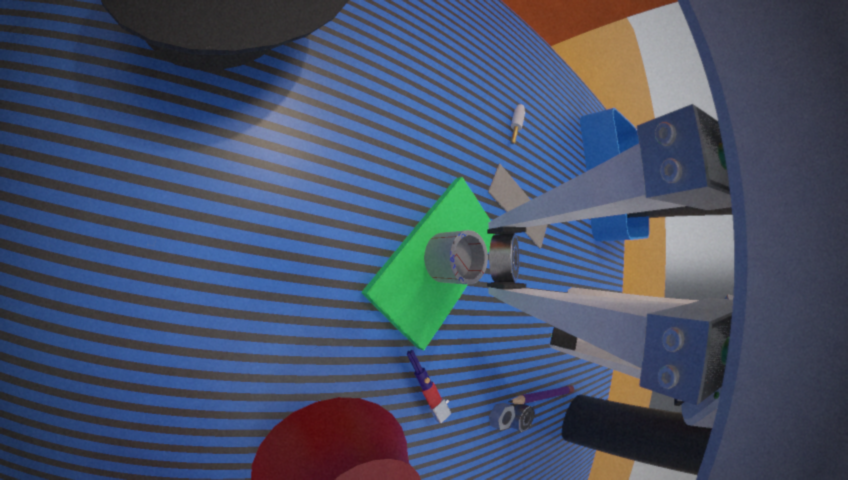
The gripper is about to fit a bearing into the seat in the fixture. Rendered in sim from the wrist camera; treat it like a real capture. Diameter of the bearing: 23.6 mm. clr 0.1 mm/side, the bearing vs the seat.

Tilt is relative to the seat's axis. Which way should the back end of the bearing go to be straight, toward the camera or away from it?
Toward the camera, by 26°.
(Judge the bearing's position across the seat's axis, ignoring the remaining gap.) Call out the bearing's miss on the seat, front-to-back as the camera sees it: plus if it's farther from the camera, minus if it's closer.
-3 mm
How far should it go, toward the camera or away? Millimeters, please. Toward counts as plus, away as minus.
-3 mm
